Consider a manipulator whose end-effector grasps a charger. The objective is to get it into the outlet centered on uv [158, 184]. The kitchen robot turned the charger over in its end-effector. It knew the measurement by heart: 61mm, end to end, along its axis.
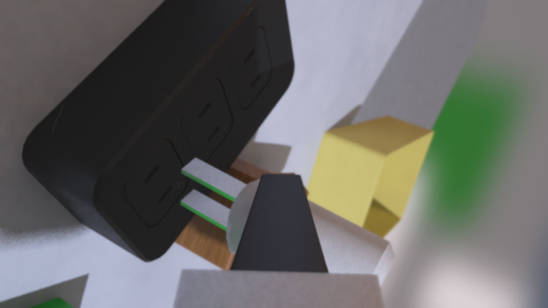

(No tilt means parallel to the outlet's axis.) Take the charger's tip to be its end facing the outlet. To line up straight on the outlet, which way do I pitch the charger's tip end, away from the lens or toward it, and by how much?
Away from the lens, 6.2°
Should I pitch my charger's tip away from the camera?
Yes.
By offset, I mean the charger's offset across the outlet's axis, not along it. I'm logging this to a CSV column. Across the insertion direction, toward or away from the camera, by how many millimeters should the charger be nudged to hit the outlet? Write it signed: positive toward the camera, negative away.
-10
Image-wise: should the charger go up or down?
Down
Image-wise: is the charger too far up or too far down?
Too far up
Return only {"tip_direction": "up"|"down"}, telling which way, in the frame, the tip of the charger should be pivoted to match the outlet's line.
{"tip_direction": "down"}
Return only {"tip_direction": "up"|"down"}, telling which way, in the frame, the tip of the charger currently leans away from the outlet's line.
{"tip_direction": "up"}
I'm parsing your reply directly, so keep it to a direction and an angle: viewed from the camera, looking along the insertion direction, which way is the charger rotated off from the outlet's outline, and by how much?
clockwise 20.9°
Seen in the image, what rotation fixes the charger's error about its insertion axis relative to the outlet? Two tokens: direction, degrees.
anticlockwise 20.9
